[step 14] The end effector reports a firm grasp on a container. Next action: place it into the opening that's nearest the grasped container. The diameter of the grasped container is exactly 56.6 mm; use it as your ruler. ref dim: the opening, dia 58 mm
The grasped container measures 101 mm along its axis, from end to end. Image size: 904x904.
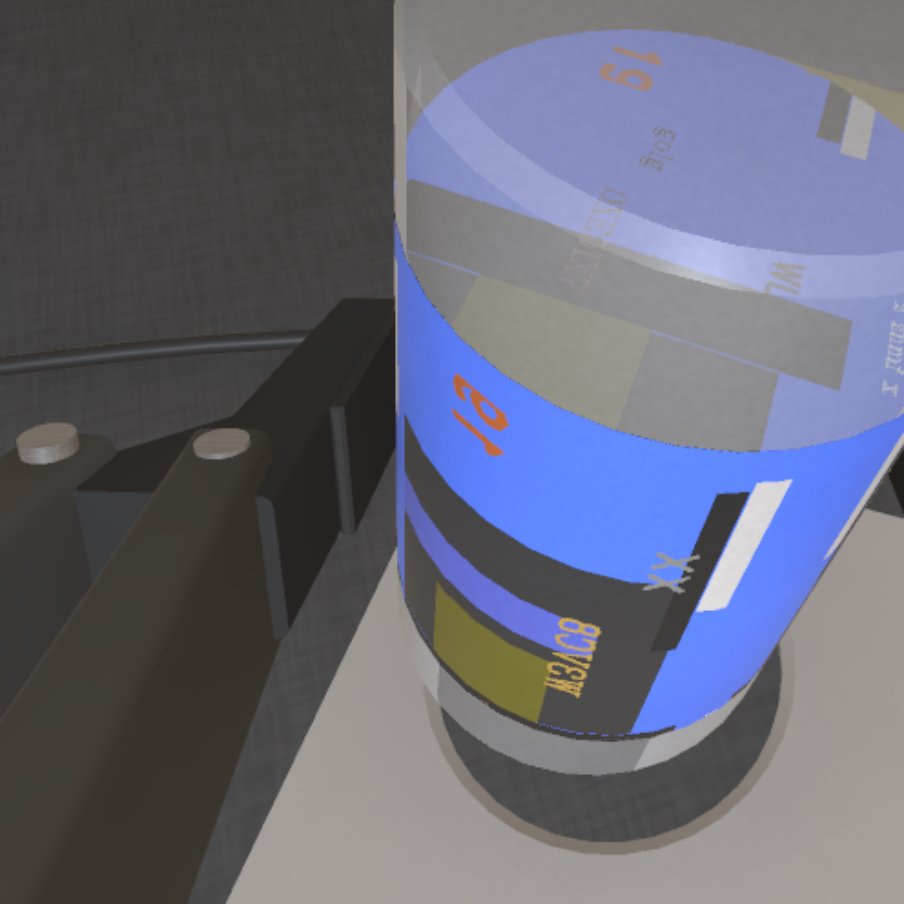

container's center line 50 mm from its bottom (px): [642, 391]
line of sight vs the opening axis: 22°
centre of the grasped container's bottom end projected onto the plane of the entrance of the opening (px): [585, 638]
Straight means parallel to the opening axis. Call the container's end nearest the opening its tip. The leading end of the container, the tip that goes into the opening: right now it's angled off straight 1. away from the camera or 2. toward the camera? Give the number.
2
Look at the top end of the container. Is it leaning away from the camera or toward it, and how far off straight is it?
Away from the camera, 2 degrees
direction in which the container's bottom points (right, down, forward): [-0.17, 0.66, 0.74]
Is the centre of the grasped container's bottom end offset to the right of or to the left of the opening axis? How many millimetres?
left, 4.3 mm
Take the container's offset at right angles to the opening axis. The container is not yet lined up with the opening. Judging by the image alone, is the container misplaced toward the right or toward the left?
Toward the left
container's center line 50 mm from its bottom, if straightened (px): [590, 399]
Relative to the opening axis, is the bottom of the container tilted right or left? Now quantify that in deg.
left, 7°
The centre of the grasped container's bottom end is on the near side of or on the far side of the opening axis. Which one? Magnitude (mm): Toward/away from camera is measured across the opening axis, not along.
far side, 1.9 mm
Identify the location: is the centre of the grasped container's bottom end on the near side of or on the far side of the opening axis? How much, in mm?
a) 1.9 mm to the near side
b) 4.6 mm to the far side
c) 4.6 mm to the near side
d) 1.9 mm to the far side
d
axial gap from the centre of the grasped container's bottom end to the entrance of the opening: 20.3 mm
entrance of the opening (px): [610, 649]
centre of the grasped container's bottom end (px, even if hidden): [586, 585]
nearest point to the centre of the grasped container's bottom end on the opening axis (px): [614, 598]
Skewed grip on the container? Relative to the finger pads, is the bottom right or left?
left
